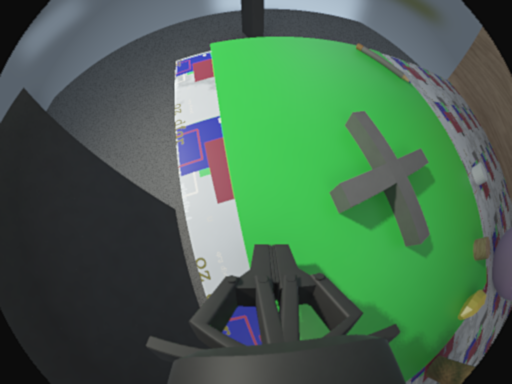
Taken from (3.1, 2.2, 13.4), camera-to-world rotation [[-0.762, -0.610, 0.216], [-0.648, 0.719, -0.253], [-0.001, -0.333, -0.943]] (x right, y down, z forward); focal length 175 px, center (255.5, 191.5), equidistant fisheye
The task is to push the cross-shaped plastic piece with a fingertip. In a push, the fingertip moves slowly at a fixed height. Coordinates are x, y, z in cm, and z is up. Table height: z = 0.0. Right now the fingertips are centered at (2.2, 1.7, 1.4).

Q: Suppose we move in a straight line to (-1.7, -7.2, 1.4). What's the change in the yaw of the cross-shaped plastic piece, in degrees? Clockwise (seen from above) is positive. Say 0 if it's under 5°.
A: 0
